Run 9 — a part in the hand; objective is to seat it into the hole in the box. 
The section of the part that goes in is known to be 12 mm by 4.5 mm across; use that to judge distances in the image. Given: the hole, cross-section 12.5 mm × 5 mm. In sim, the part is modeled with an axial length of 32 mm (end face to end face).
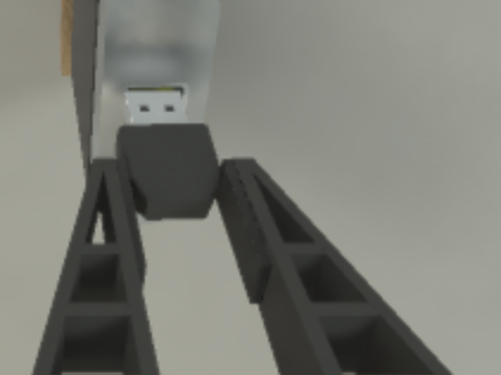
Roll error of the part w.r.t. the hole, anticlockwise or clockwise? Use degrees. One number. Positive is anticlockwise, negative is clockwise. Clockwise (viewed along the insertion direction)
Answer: -1
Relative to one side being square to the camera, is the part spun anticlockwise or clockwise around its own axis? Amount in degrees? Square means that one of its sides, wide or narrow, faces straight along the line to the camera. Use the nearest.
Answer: clockwise, 17 deg
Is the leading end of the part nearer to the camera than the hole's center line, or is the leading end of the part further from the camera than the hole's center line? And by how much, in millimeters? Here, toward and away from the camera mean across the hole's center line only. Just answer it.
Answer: nearer, 1.8 mm
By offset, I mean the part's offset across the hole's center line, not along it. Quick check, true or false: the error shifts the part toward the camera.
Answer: True
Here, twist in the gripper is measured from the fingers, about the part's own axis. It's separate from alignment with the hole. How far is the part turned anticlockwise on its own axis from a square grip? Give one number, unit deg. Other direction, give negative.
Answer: 0
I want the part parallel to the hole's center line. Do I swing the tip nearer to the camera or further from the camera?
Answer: further
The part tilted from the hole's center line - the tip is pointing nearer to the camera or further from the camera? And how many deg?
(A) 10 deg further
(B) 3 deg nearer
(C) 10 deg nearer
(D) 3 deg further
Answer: C
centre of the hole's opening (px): (154, 96)
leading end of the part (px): (151, 98)
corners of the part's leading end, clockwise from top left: (124, 91), (180, 89), (177, 105), (122, 106)
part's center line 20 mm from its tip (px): (167, 165)
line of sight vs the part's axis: 44 deg
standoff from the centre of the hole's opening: 2.9 mm
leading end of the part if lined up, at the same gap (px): (156, 104)
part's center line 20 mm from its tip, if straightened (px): (166, 153)
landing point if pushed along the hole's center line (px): (149, 91)
